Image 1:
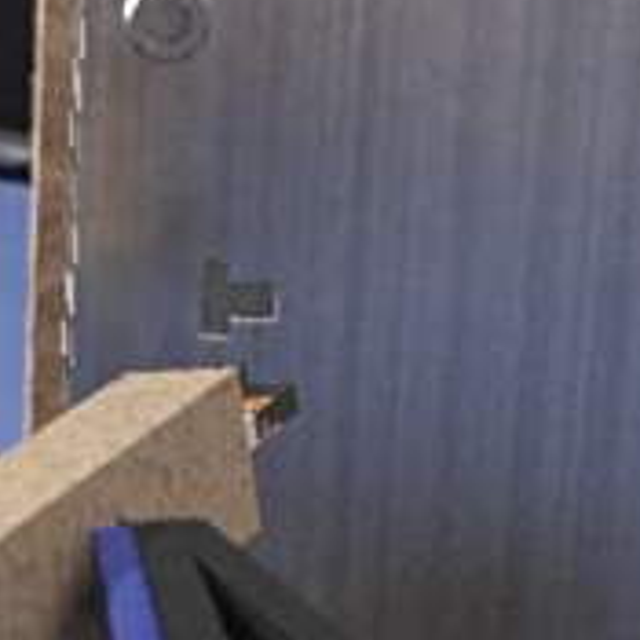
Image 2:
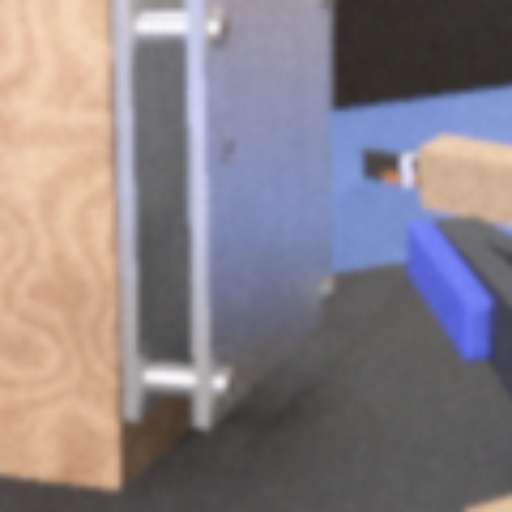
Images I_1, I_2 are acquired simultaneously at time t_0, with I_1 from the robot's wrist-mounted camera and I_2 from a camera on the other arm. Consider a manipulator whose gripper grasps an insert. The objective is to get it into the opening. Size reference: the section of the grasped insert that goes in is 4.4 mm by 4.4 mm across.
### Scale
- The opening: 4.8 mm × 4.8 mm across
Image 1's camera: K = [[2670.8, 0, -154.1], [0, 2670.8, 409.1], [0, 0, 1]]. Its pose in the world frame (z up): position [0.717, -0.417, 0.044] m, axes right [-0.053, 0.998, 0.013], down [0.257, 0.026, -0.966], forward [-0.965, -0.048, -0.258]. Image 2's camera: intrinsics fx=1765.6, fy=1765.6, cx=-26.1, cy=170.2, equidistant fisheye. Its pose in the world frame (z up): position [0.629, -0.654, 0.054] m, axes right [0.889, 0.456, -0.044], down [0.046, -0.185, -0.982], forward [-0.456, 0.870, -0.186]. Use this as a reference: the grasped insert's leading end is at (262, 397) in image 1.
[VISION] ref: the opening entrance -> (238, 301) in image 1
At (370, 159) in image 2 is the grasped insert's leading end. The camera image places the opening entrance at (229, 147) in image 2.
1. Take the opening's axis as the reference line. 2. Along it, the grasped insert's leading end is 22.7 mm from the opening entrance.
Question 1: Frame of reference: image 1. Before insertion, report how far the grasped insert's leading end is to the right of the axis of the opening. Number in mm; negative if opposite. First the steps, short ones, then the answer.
Leading end at (262, 397), opening at (238, 301)
Gap along the axis ≈ 22.7 mm
Pushed straight in, it lands at (230, 312)
Its miss has a component of 8.3 px to the left
Scale that way ≈ 14.97 px/mm
Offset = 8.3 / 14.97 = 0.6 mm
Final answer: -0.6

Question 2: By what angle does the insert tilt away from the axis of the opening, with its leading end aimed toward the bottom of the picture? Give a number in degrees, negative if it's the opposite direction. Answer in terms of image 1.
-1

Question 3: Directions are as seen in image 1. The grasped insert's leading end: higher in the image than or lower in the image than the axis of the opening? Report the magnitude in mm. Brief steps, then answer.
Leading end at (262, 397), opening at (238, 301)
Gap along the axis ≈ 22.7 mm
Pushed straight in, it lands at (230, 312)
Its miss has a component of 11.1 px toward the bottom of the picture
Scale that way ≈ 14.54 px/mm
Offset = 11.1 / 14.54 = 0.8 mm
Final answer: Lower, 0.8 mm

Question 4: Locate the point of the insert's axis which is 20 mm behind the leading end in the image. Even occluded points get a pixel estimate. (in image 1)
(138, 492)

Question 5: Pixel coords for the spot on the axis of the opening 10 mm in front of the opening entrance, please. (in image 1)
(252, 335)

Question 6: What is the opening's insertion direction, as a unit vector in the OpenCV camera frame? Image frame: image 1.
[0.05, -0.26, 0.97]

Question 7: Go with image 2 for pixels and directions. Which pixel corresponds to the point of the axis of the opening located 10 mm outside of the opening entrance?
(291, 150)

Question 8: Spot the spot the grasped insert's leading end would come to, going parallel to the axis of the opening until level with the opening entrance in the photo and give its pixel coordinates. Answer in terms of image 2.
(228, 153)
